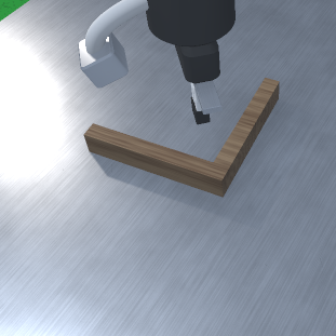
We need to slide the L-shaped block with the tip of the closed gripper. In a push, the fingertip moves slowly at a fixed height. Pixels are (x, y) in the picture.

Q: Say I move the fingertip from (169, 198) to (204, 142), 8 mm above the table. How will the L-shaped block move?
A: It slides along with almost no turn.
